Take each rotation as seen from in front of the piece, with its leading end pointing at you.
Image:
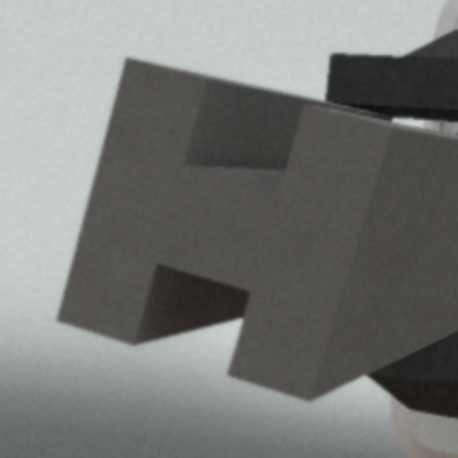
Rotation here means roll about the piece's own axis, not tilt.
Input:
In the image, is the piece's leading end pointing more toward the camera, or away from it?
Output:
toward

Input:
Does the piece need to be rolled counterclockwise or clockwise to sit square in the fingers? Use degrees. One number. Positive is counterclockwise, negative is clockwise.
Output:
11
